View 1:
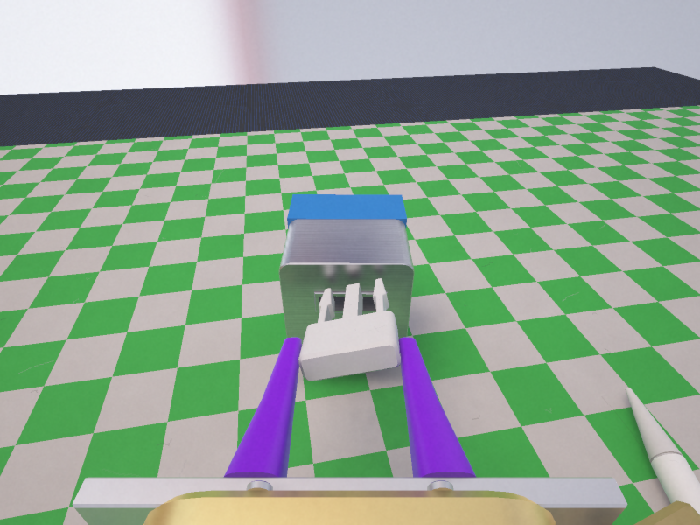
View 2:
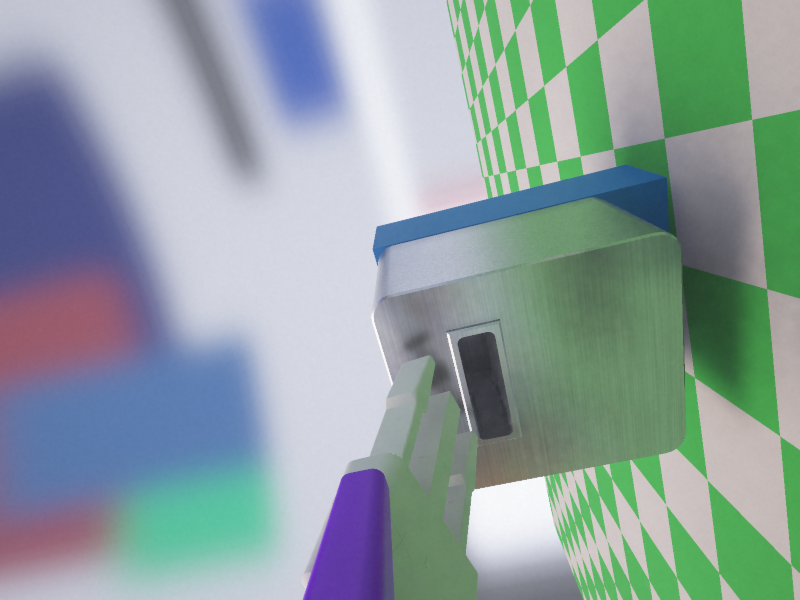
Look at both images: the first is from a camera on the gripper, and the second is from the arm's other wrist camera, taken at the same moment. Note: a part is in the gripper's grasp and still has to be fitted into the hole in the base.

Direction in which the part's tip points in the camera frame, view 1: [0.05, -0.39, 0.92]
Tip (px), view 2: x=440, y=402
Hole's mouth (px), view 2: x=486, y=388

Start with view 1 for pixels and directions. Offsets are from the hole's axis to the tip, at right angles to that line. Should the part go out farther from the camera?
Yes

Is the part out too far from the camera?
No

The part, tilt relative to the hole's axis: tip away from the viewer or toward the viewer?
Away
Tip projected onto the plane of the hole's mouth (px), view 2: x=439, y=392
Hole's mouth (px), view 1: x=350, y=303

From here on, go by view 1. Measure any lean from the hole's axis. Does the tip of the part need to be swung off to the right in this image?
No.
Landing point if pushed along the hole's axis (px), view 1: x=354, y=285
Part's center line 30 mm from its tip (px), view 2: x=410, y=542

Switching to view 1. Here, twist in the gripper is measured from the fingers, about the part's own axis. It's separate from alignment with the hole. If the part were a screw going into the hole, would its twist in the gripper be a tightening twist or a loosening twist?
It would be a loosening twist of 13.1 degrees.

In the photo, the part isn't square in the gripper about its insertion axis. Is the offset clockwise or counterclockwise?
Counterclockwise
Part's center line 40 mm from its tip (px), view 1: x=349, y=354
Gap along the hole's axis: 3.6 mm
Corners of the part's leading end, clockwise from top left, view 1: x=324, y=289, x=381, y=278, x=385, y=293, x=328, y=303

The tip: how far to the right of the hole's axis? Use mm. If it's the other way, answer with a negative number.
1.6

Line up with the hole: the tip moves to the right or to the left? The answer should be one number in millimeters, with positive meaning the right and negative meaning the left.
-1.6
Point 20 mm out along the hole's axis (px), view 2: x=507, y=457
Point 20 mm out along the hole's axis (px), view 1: x=350, y=341
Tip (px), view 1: x=354, y=291

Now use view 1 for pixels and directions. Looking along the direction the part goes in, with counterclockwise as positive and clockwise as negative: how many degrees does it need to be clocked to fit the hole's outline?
-13.6°

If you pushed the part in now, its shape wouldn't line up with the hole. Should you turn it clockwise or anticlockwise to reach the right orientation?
Turn it clockwise.

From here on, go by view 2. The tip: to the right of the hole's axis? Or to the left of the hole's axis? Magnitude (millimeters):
Left, 9.4 mm
